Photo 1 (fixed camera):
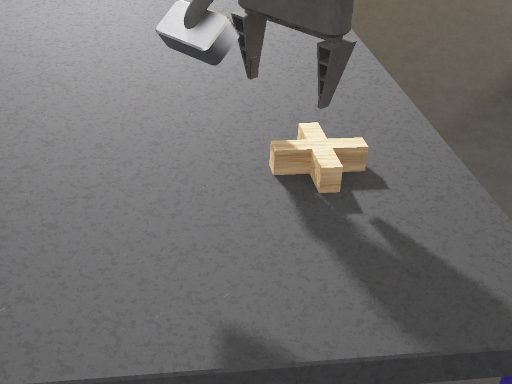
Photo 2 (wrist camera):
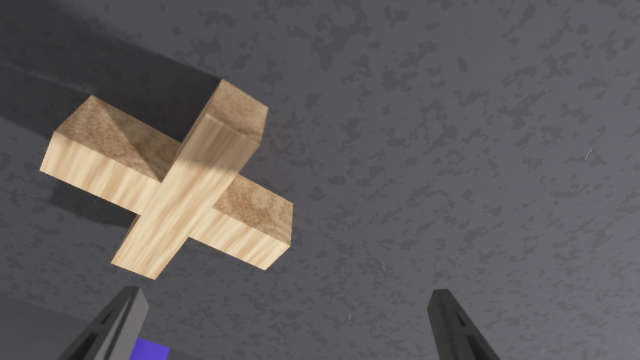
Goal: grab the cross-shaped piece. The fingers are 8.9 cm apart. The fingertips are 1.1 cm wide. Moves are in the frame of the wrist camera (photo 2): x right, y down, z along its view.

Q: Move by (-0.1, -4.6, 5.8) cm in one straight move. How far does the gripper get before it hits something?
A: About 4.0 cm

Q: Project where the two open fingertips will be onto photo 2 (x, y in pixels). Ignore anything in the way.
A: (201, 158) and (392, 162)
